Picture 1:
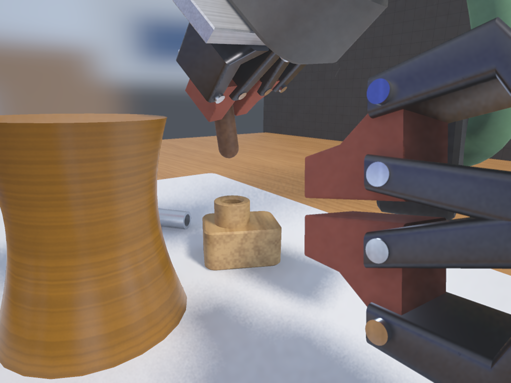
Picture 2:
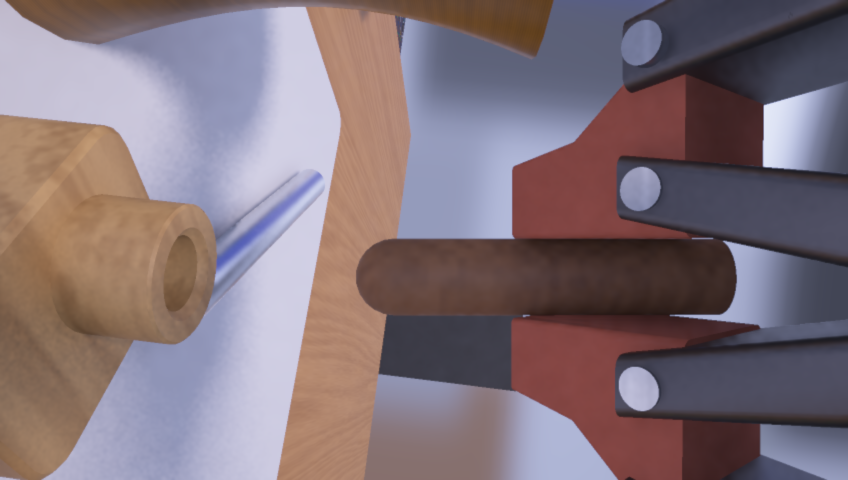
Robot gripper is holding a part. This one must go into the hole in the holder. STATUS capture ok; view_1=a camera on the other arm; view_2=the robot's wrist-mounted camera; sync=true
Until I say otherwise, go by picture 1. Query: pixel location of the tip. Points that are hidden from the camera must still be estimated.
(230, 157)

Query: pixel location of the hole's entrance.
(232, 200)

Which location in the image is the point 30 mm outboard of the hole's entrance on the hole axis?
(231, 146)

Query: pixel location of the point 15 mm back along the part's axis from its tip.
(226, 129)

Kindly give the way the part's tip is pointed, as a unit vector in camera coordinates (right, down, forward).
[0.11, 0.95, 0.30]

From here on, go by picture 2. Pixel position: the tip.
(356, 276)

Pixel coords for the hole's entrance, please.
(187, 274)

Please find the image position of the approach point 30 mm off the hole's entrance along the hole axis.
(394, 298)

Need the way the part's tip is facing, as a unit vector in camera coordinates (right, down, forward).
[-1.00, 0.00, -0.02]

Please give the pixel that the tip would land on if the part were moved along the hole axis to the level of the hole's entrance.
(186, 257)

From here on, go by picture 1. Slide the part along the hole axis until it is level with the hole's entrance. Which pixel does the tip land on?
(230, 201)

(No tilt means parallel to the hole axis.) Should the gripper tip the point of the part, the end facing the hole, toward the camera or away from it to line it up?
Toward the camera

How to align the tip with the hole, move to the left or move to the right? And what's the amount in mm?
1.0 mm right

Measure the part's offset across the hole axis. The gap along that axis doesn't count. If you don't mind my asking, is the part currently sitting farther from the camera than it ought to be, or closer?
closer

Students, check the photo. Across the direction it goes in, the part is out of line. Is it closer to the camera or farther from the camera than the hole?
Closer

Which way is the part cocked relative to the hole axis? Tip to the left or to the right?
right
